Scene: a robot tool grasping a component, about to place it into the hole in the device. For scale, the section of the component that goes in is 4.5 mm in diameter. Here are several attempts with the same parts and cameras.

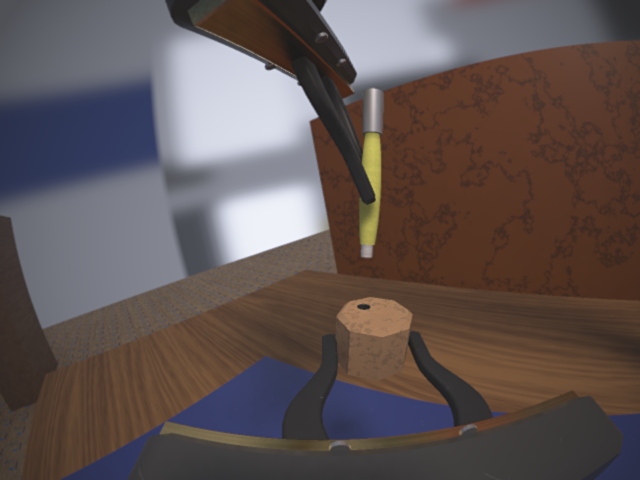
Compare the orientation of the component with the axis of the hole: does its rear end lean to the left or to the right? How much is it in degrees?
2° right

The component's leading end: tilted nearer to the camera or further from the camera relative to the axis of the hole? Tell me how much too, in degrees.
11° nearer

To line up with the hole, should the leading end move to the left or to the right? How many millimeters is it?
0.0 mm

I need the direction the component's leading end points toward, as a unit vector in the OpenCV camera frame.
[-0.06, 1.00, 0.07]

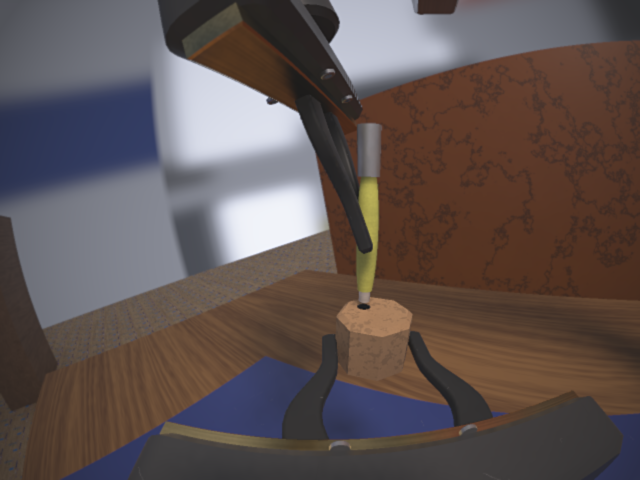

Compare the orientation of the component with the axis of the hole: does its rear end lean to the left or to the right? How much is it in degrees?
0°

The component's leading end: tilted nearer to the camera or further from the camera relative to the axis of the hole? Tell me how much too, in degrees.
0°

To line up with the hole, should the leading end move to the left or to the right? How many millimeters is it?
0.0 mm

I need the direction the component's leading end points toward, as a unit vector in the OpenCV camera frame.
[0.00, 0.97, 0.25]

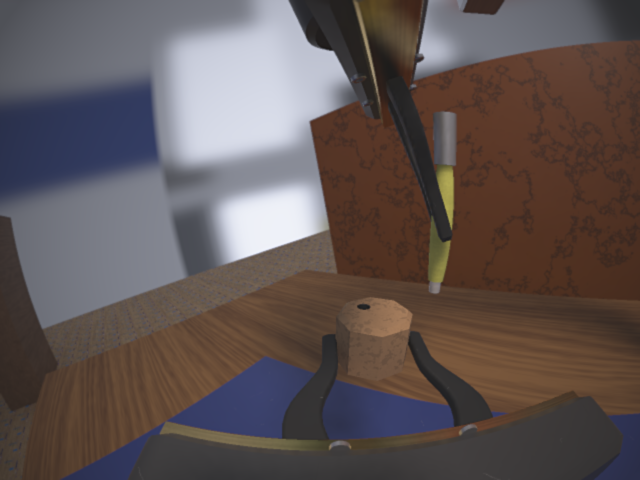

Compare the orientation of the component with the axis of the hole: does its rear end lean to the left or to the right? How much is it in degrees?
0°

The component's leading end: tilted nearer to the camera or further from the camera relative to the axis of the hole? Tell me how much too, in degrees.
0°

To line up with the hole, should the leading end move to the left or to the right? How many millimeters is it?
28.3 mm left

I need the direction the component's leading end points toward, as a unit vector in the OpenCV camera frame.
[0.00, 0.97, 0.25]

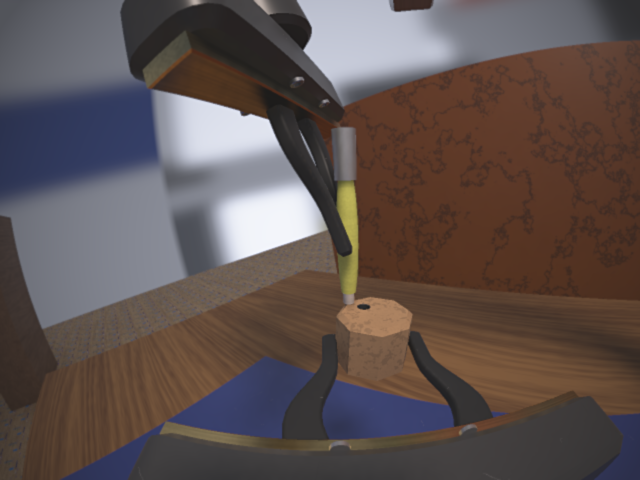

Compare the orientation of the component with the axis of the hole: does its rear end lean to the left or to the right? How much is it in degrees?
3° left

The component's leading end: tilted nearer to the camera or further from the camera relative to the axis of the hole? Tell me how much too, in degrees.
1° further

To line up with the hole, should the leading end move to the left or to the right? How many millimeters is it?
6.3 mm right

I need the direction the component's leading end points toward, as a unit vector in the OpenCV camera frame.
[0.05, 0.97, 0.25]

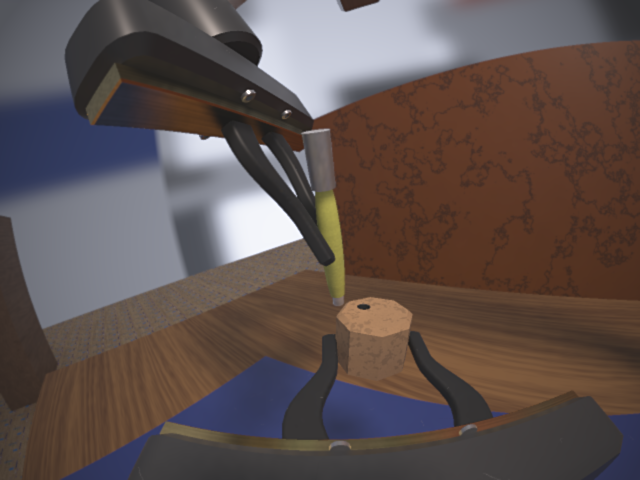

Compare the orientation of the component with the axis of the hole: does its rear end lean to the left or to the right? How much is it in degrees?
6° left

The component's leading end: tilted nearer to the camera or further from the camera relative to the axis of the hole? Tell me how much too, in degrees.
14° further

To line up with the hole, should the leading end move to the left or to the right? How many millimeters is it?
10.6 mm right

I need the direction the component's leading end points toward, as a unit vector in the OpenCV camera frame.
[0.13, 0.88, 0.46]

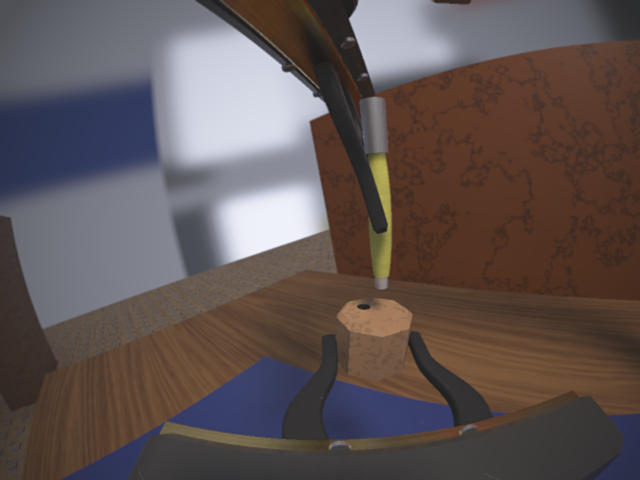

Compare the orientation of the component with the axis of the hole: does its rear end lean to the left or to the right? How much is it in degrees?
4° left

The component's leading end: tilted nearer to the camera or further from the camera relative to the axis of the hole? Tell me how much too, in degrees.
1° further

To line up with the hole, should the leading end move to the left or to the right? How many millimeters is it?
6.5 mm left

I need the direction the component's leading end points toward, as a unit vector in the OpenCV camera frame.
[0.08, 0.97, 0.25]

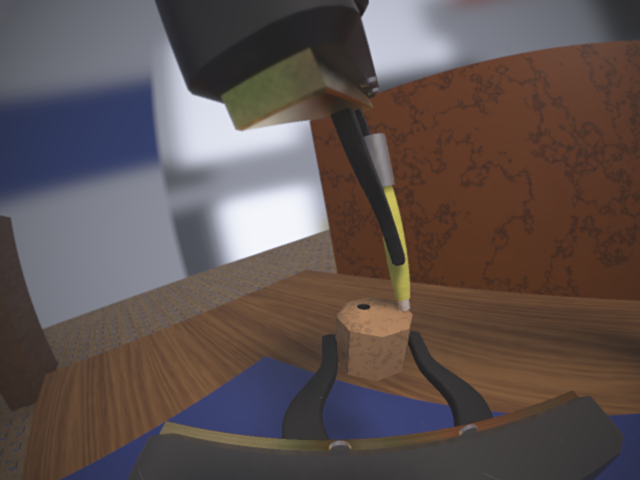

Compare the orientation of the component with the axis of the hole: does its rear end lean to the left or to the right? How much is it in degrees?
13° left

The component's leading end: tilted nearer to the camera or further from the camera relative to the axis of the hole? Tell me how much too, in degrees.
2° nearer

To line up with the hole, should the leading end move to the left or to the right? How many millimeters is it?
16.9 mm left

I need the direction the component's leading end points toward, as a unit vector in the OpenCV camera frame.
[0.21, 0.96, 0.16]

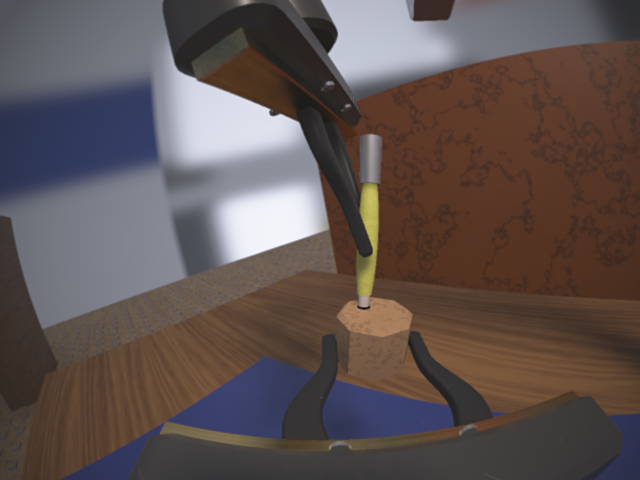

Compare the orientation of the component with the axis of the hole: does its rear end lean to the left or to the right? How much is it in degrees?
1° right

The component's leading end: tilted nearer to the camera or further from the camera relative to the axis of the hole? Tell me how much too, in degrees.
10° nearer

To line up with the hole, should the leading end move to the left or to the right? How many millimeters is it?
0.2 mm right

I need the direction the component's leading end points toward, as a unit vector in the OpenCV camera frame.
[-0.04, 1.00, 0.09]
